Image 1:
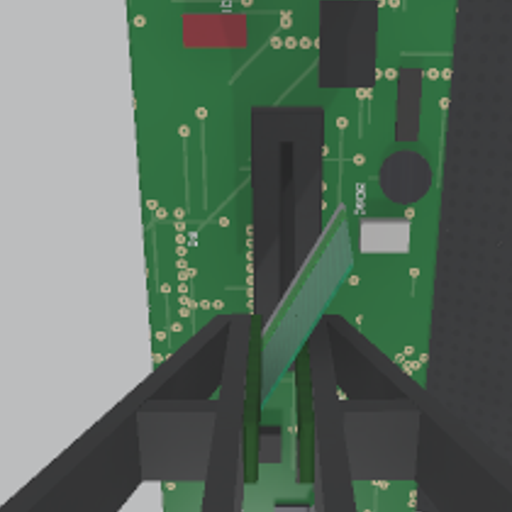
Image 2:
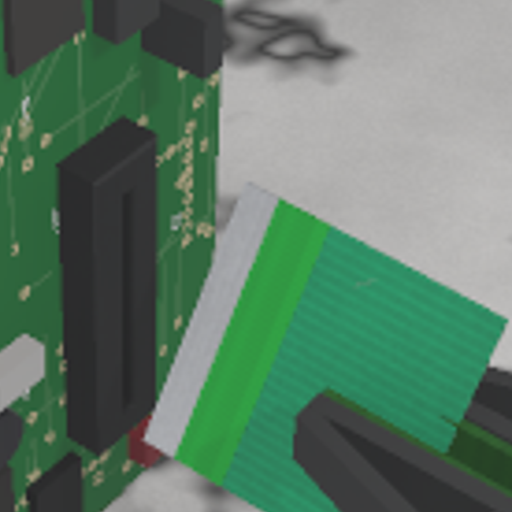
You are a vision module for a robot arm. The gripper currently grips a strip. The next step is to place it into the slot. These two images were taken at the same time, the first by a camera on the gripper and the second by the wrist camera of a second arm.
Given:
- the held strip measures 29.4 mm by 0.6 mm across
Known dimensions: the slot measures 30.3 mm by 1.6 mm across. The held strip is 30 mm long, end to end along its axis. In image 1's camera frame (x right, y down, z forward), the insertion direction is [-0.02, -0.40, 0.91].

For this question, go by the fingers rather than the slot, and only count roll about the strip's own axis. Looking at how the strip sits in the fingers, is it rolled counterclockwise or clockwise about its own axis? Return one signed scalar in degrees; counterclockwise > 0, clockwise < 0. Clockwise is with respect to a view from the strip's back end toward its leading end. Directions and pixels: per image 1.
-30
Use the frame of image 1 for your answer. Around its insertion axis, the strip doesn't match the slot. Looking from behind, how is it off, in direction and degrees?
Clockwise by 30°
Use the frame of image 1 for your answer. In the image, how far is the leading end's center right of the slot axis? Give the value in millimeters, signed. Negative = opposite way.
0
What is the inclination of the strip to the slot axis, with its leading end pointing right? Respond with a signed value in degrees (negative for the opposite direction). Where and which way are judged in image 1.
3
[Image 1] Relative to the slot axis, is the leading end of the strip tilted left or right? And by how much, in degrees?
right, 3 degrees
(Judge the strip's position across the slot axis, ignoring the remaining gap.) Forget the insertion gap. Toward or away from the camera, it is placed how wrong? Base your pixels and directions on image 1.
Too far away from the camera
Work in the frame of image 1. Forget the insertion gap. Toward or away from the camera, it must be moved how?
Toward the camera
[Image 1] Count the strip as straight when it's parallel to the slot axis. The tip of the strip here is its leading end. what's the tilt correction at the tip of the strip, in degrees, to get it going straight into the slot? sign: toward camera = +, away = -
+3°
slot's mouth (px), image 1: (287, 251)
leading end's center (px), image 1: (285, 296)
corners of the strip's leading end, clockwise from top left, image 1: (338, 206), (342, 208), (237, 379), (233, 377)
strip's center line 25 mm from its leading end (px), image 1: (276, 368)
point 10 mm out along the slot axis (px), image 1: (287, 274)
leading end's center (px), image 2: (194, 314)
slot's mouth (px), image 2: (129, 306)
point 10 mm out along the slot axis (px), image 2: (203, 349)
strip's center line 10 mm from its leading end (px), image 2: (274, 360)
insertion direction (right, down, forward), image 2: [-0.75, -0.49, 0.45]
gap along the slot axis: 8 mm
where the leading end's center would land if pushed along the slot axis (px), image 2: (130, 278)
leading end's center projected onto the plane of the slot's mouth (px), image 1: (285, 276)
